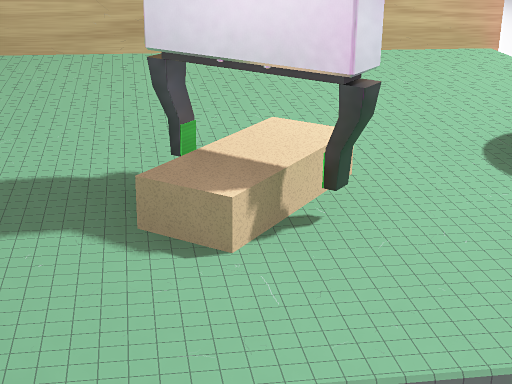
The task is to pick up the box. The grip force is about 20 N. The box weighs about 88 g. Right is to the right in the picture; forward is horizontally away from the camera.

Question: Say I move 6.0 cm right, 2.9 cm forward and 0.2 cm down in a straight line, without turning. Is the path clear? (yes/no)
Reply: no
